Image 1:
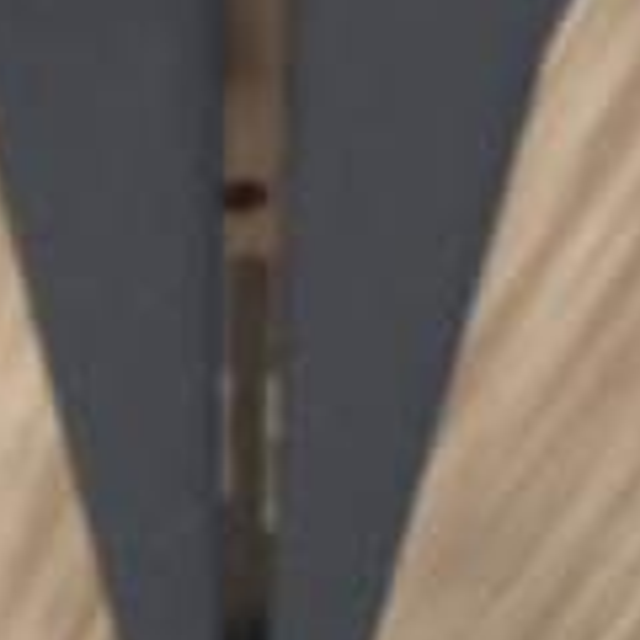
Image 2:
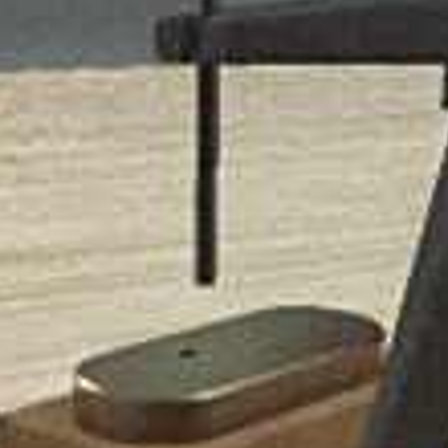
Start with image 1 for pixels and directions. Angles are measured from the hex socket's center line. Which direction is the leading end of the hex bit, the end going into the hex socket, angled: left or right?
right
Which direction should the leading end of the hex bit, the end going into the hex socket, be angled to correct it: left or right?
left
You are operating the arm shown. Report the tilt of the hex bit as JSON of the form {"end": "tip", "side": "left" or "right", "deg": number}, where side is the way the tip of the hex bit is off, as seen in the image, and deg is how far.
{"end": "tip", "side": "right", "deg": 3}
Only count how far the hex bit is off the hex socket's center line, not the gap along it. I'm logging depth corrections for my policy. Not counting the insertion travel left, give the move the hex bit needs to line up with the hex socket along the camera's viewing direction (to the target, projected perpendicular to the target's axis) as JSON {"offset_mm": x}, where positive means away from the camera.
{"offset_mm": 2.6}
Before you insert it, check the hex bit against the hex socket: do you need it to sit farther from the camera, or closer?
Farther
